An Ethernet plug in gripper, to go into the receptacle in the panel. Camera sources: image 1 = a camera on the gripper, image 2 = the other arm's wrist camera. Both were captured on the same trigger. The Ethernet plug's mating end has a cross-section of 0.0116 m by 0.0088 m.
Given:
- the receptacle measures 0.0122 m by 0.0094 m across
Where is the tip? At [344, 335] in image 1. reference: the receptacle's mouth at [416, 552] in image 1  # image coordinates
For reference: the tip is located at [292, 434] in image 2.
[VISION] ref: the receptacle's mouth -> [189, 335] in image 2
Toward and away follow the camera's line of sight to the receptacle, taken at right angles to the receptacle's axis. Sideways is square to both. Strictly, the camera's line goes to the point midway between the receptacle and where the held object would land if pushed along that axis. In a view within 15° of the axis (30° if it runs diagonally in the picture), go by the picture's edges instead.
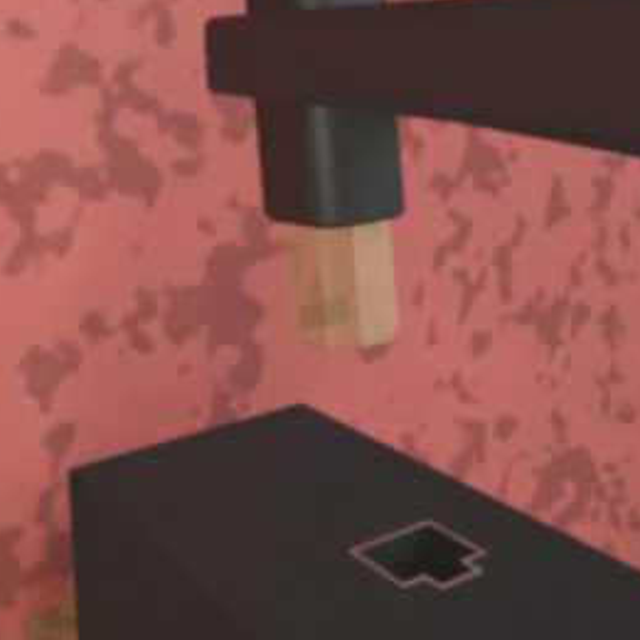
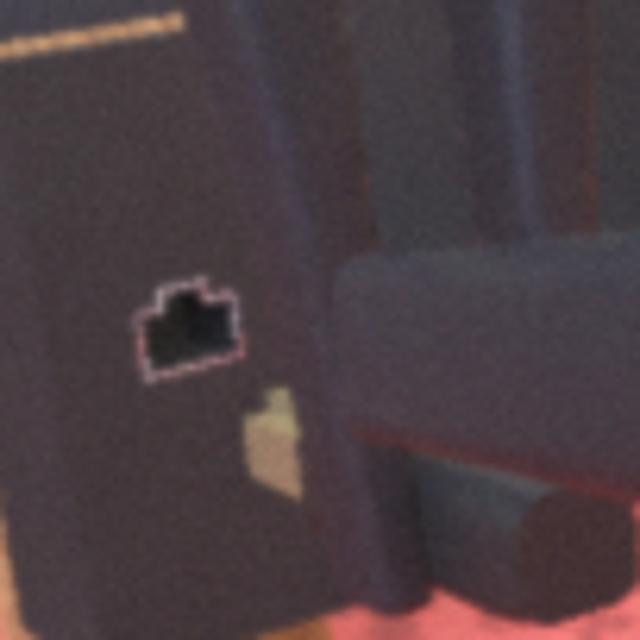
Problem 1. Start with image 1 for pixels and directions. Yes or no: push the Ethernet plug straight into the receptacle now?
No. Swing the Ethernet plug's rear end 2° right and 2° to the near side, pivoting on its tip. Shift the Ethernet plug 7 mm right and 6 mm to the near side. Then push it straight in.

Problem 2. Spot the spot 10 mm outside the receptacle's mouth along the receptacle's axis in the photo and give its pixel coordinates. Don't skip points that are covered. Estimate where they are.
[412, 468]

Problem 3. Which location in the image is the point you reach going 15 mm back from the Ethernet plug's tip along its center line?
[333, 217]

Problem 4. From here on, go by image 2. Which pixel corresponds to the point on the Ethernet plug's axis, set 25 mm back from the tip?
[407, 481]

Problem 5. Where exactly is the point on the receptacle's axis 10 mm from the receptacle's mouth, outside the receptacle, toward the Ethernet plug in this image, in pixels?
[224, 342]

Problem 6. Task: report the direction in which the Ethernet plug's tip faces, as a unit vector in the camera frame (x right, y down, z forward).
[-0.46, -0.13, 0.88]

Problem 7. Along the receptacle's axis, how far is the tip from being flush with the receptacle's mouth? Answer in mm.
23 mm

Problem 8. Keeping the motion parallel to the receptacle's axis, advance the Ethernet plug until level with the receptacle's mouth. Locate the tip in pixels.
[205, 409]

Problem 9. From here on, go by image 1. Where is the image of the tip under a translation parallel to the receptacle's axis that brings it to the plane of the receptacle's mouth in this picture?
[353, 516]

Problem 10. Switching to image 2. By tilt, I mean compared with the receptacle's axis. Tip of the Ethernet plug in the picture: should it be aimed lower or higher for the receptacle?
lower

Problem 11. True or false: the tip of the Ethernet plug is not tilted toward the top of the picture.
False
